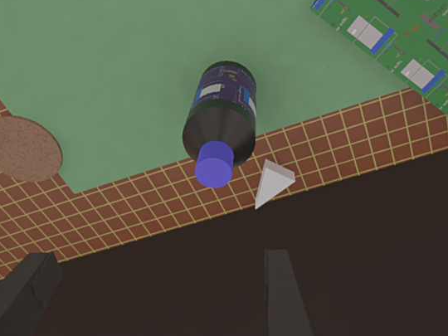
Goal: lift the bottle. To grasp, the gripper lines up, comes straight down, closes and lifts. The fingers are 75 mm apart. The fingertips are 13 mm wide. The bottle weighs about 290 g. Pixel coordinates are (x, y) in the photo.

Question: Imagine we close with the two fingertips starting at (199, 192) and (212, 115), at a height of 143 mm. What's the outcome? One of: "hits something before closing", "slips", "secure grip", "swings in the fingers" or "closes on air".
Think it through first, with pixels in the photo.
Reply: Way in: clear.
The fingers overlap it by 21 mm from their tips.
Width at the pads: 27 mm
Once gripped, the pads press on it about 10° from head-on.
Weight: about 290 g
Center of mass: (223, 115), 9 mm horizontally from the middle of where it's gripped
The pads can hold that.
Answer: secure grip
